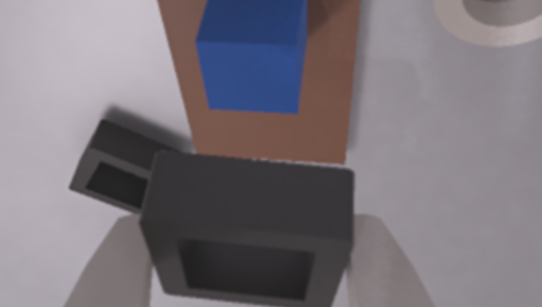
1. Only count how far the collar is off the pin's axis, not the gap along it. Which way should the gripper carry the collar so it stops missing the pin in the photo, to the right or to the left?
It should carry it to the left.
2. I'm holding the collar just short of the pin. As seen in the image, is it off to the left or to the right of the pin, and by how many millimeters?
To the right, 6 mm
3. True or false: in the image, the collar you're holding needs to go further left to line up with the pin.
True
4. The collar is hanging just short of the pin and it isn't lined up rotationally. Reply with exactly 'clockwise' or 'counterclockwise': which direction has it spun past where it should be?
clockwise
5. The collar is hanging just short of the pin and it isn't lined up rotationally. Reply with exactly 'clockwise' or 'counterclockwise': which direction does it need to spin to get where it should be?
counterclockwise
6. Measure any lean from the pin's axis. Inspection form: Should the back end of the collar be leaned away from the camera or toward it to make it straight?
The back end should be leaned 2° toward the camera.
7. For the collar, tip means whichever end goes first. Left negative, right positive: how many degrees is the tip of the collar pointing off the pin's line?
-2°
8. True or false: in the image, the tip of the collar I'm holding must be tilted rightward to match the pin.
True
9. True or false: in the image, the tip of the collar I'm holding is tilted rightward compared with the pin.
False
